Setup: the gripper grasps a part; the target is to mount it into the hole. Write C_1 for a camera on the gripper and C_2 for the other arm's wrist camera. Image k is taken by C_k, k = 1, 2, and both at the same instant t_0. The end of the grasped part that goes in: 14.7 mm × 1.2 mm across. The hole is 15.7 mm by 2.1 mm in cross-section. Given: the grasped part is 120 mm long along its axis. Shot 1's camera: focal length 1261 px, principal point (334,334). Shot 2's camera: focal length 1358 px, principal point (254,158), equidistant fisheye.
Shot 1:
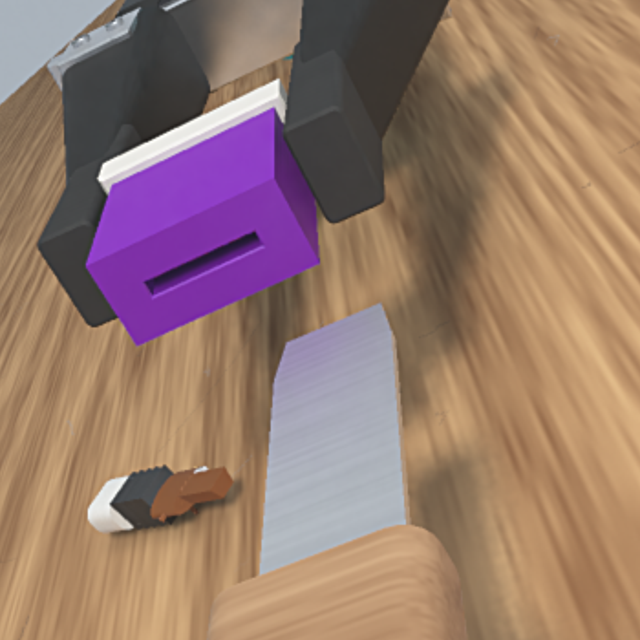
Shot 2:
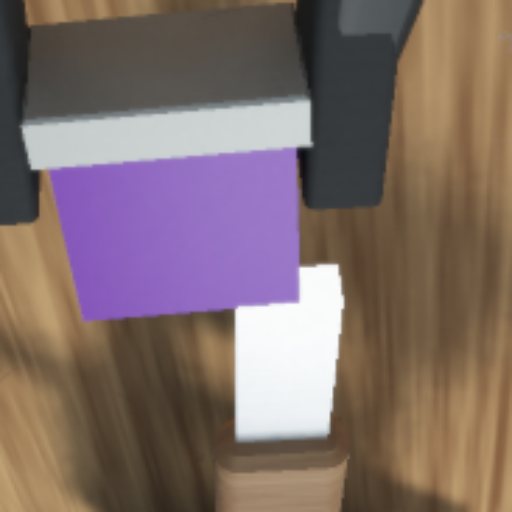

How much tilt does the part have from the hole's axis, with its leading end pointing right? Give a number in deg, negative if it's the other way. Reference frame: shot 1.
2

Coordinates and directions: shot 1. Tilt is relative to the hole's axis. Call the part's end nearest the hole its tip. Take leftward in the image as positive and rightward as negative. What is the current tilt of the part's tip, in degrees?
-2°

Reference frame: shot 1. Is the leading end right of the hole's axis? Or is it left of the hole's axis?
Right

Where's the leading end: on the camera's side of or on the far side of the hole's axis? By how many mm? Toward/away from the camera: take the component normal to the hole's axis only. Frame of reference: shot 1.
Far side, 2 mm

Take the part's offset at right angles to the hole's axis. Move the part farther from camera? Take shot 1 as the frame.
No

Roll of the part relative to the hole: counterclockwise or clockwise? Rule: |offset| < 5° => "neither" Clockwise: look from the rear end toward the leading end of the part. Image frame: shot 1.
neither

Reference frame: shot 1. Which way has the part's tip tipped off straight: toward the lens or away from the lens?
Toward the lens, by 3°.
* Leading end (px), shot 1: (334,324)
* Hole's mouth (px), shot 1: (203,264)
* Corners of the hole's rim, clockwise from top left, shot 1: (144,283), (254,232), (262,246), (152,296)
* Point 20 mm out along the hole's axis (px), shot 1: (193,340)
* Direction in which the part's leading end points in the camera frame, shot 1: [0.00, -0.51, 0.86]
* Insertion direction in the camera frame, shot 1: [-0.04, -0.47, 0.88]
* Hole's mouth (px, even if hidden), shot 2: (189,271)
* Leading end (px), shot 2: (291,265)
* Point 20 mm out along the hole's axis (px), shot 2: (201,364)
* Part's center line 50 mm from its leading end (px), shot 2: (280,452)
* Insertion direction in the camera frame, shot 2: [-0.04, -0.69, -0.72]
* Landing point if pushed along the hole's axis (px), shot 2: (289,207)
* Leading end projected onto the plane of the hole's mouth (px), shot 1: (330,281)
